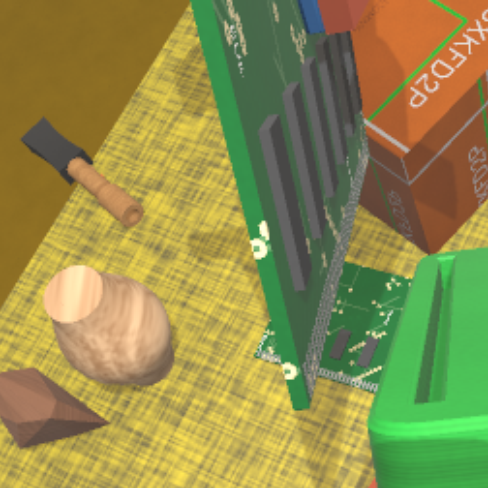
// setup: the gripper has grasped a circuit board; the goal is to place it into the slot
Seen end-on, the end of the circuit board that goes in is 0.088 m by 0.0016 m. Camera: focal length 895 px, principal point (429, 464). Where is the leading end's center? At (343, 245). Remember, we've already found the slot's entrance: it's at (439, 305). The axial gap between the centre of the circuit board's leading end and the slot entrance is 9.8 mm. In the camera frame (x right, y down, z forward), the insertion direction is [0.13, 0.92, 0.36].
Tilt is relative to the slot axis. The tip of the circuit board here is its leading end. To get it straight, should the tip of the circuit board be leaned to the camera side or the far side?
Lean it 13° to the camera side.
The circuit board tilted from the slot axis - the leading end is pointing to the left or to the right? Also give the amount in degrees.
Right, 1°
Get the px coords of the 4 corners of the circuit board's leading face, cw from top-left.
(360, 160), (369, 159), (312, 399), (296, 400)
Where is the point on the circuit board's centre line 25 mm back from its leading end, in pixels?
(304, 47)
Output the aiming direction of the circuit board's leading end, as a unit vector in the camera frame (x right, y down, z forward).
[0.13, 0.82, 0.56]
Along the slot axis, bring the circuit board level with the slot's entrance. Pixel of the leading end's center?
(354, 316)
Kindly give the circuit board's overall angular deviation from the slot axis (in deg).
13°
